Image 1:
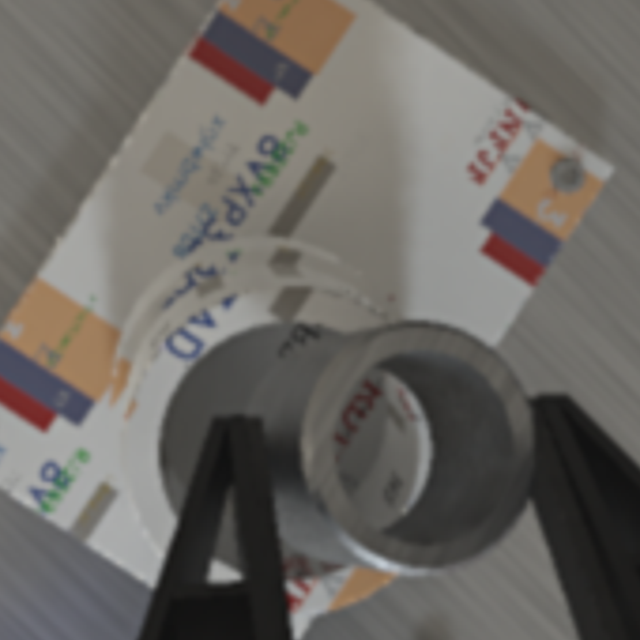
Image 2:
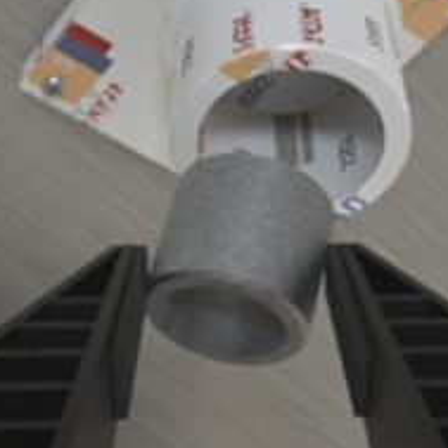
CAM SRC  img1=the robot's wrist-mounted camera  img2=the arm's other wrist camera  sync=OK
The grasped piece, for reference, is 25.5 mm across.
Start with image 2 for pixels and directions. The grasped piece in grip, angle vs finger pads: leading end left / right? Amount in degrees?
right, 14°
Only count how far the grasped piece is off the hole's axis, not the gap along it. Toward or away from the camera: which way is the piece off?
Away from the camera
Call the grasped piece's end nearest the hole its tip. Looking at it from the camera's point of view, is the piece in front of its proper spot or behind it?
behind
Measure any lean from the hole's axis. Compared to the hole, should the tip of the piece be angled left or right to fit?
Left.
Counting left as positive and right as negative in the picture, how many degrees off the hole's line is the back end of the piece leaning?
14°
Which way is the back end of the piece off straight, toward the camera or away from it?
Away from the camera, by 9°.
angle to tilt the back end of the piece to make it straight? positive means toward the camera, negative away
+9°
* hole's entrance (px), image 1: [289, 452]
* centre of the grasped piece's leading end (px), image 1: [350, 448]
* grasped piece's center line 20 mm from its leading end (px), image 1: [416, 446]
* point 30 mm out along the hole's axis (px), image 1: [313, 508]
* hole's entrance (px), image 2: [290, 145]
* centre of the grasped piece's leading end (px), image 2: [255, 205]
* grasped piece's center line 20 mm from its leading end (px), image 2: [227, 310]
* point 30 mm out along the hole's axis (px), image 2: [300, 277]
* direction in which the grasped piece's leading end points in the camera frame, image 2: [0.23, -0.80, 0.56]
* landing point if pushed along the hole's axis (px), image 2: [254, 156]
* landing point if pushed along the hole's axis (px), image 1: [338, 429]
